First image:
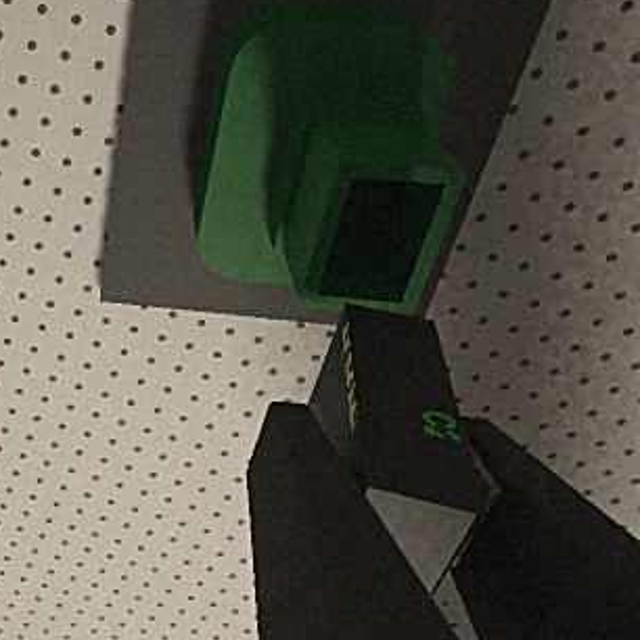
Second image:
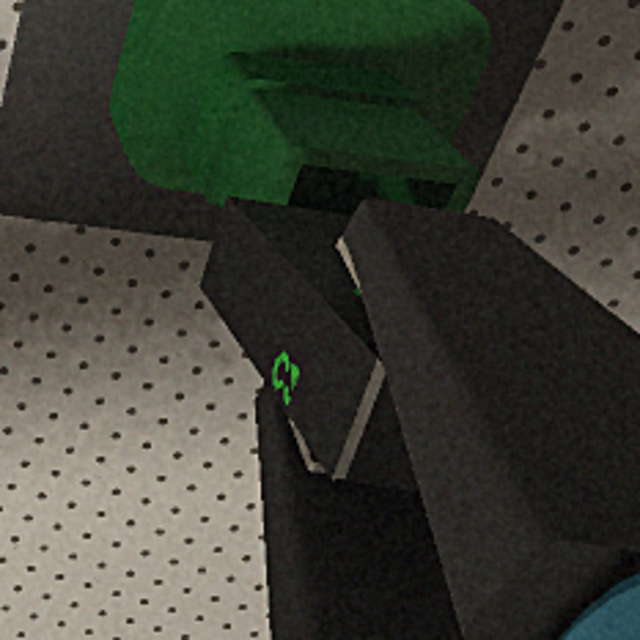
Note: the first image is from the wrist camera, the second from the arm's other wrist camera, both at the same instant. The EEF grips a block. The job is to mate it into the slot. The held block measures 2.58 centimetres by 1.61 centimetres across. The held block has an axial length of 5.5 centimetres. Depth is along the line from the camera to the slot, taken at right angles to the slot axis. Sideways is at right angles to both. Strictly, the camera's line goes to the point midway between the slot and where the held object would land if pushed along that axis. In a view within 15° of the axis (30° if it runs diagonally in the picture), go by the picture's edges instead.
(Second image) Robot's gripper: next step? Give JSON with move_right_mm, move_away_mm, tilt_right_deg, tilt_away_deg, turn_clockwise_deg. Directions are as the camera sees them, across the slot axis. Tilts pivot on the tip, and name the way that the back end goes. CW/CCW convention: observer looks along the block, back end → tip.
{"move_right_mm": 12.7, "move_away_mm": 14.0, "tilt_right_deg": -7, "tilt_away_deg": 6, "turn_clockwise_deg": -2}
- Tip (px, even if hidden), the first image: [366, 362]
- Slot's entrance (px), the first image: [377, 242]
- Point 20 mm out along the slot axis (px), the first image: [403, 289]
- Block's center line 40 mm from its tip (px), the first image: [383, 492]
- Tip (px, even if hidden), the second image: [289, 252]
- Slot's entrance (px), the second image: [361, 217]
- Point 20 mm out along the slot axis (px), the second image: [409, 279]
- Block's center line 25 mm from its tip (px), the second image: [355, 322]
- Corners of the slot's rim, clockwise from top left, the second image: [301, 164], [457, 184], [418, 268], [270, 249]
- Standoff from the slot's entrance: 17.3 mm
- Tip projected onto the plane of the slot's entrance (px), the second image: [257, 200]
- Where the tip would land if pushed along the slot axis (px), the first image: [348, 318]
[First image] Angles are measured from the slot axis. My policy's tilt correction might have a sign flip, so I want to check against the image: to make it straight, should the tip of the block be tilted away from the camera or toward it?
The tip should be tilted toward the camera.
